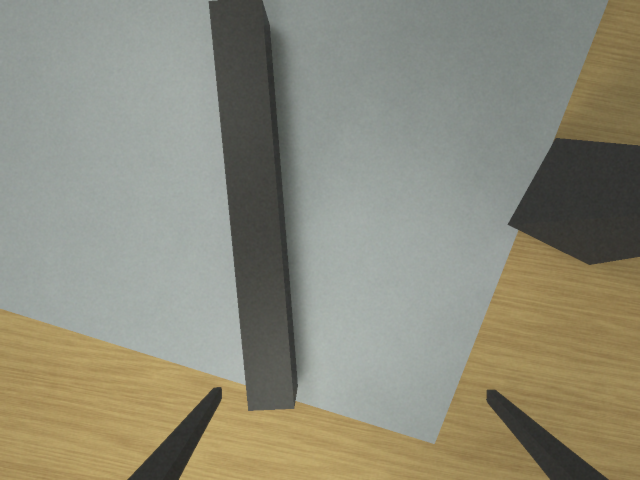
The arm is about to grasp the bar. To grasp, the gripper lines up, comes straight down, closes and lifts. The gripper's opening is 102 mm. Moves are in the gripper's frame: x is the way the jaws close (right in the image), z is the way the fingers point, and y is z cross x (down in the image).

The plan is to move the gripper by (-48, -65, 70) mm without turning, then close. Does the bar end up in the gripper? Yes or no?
Yes

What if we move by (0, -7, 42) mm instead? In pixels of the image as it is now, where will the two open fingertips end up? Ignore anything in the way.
(249, 330) and (442, 331)
